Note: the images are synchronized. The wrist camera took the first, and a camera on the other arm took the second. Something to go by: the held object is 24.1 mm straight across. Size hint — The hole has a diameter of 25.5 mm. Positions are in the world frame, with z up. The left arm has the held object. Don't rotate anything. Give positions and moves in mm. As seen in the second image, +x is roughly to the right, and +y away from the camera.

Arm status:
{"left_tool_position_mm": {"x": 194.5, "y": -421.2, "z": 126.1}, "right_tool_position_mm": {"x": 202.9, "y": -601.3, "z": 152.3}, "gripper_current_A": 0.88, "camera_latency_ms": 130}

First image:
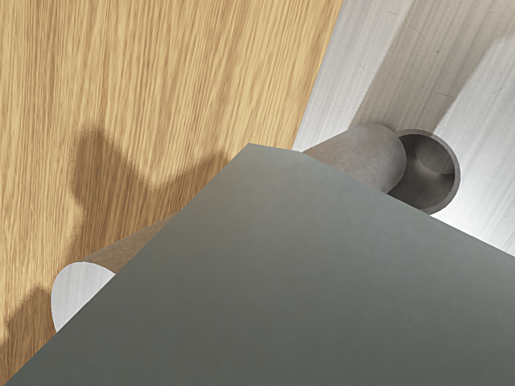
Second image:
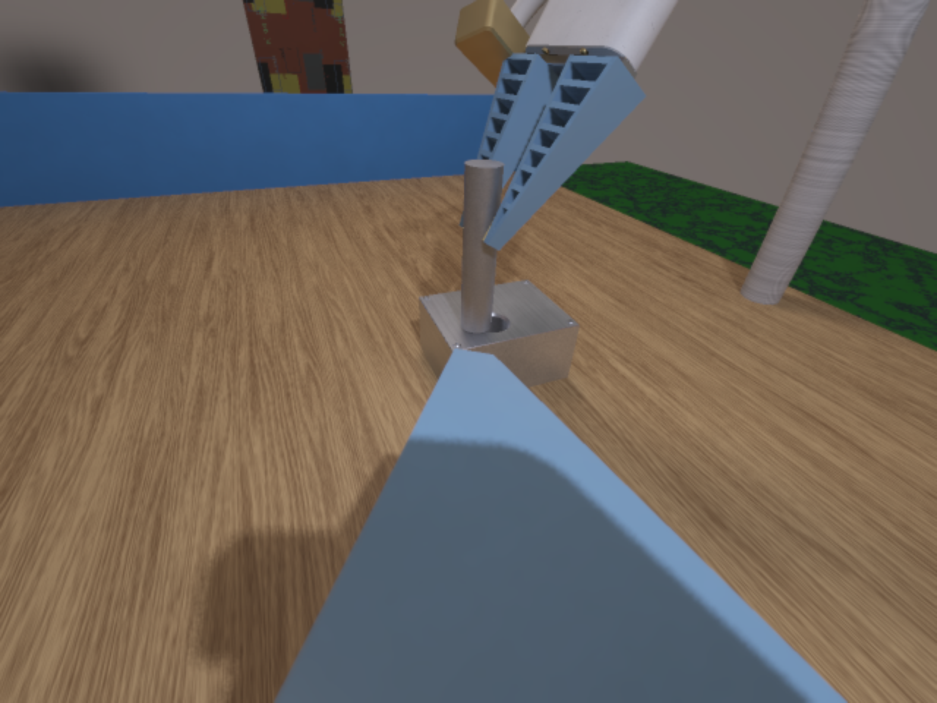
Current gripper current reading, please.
0.88 A
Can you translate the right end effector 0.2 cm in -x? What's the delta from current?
{"x": -2.0, "y": 0.0, "z": 0.0}
